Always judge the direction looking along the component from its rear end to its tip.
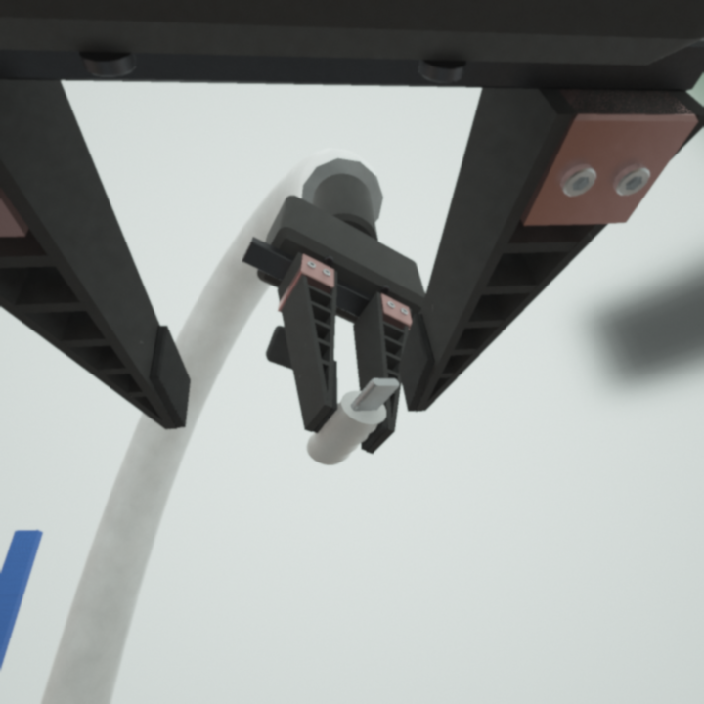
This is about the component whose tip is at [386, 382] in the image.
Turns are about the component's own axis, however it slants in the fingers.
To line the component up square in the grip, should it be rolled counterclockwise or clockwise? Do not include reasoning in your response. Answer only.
Counterclockwise
